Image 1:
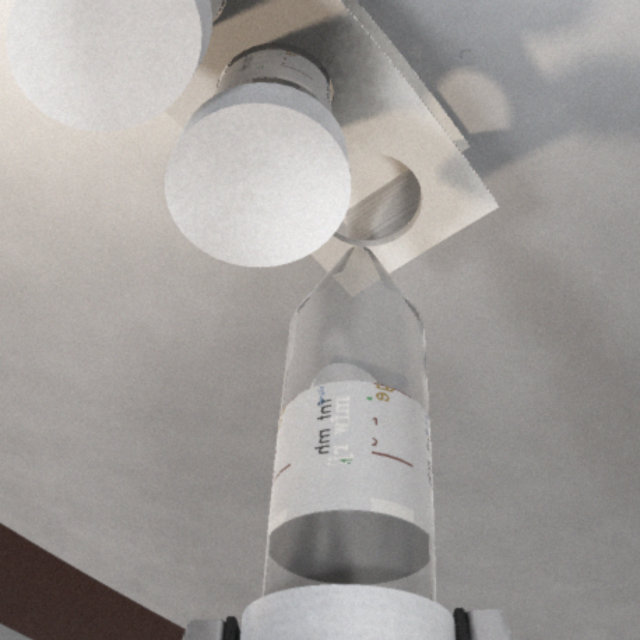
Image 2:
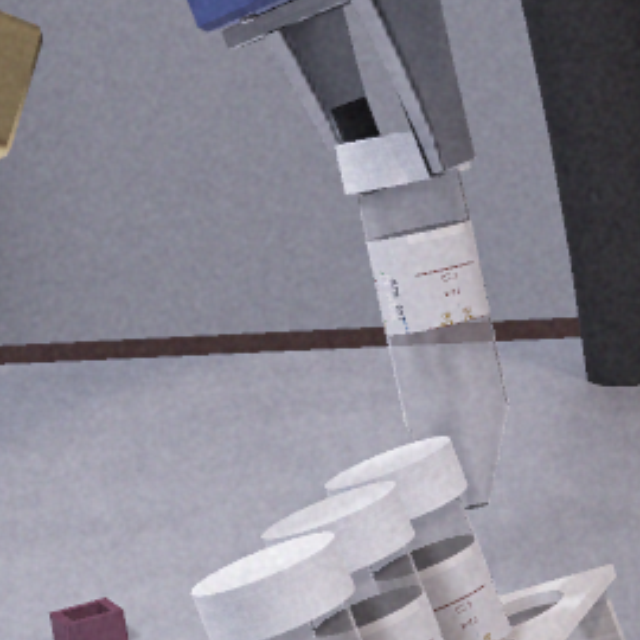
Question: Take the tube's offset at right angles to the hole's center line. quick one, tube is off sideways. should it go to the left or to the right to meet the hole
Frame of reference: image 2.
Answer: to the left

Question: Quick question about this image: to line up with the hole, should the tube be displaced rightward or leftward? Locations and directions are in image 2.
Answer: It should be displaced leftward.

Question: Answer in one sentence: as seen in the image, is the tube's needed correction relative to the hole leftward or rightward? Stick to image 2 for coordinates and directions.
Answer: Its needed correction is leftward.

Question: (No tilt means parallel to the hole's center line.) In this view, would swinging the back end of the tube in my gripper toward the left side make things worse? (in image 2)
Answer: No

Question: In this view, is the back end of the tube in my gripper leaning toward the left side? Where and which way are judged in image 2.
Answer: No

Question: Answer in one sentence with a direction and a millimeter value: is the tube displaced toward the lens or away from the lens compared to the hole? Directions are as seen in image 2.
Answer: It is displaced 3.9 mm toward the lens.
